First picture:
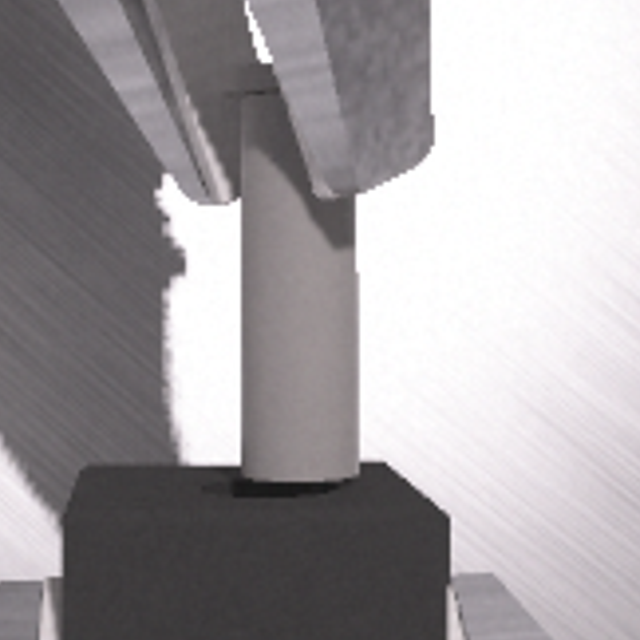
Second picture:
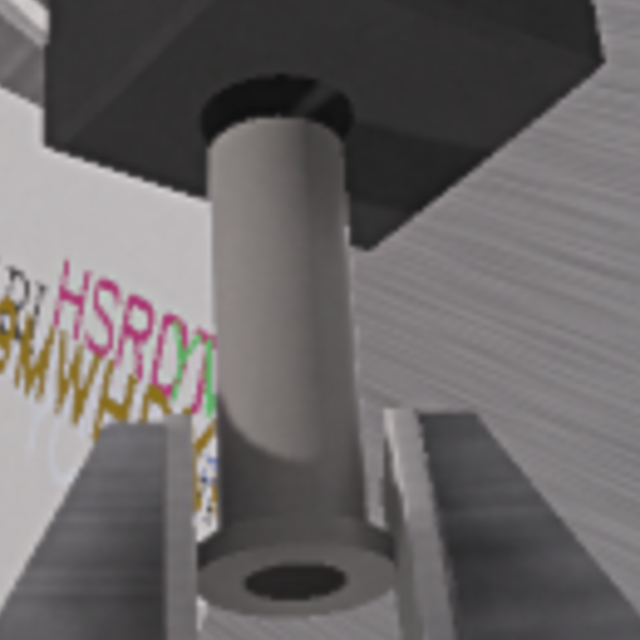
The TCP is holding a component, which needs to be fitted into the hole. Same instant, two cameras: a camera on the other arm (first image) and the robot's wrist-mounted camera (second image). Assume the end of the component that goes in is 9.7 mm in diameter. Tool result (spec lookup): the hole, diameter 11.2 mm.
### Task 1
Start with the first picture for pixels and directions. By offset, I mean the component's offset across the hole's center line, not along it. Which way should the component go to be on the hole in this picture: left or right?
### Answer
left
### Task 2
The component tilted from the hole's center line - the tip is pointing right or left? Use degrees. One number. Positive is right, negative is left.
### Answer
0
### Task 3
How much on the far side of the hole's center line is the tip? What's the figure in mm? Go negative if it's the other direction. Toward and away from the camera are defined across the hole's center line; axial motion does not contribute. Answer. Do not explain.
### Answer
2
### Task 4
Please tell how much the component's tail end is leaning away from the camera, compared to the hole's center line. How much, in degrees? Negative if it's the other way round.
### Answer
0
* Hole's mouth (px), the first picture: [269, 488]
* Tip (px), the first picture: [299, 473]
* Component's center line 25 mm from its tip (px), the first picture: [299, 174]
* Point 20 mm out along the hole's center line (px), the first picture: [268, 246]
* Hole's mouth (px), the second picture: [276, 120]
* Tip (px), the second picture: [276, 154]
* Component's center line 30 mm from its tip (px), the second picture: [293, 530]
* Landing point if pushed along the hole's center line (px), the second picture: [275, 144]
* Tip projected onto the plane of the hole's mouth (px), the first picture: [299, 484]
